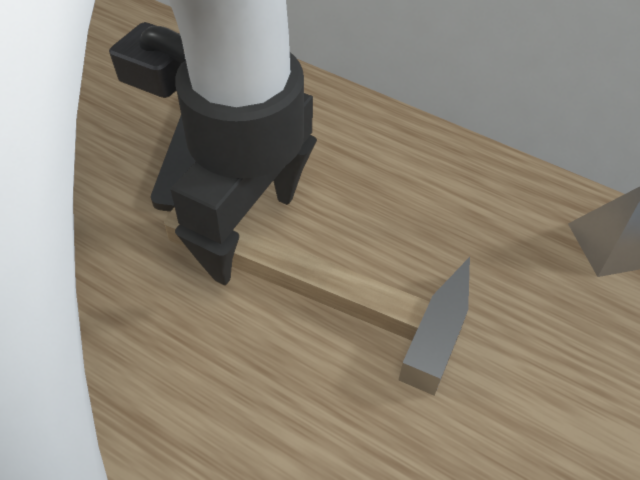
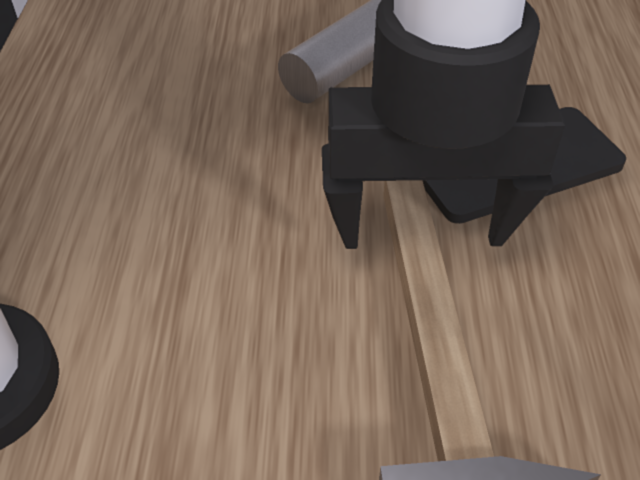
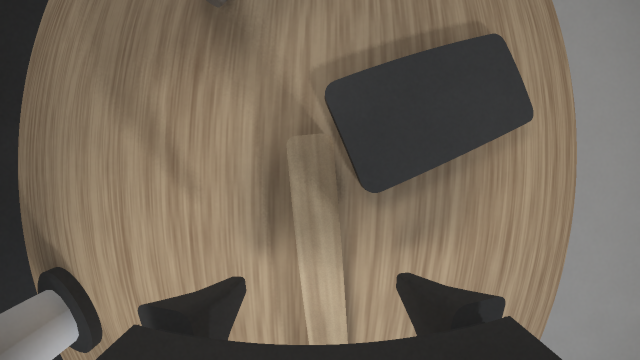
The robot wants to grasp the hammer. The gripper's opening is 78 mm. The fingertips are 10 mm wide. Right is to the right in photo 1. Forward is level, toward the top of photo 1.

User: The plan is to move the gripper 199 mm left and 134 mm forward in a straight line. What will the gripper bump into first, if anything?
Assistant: The steel rod
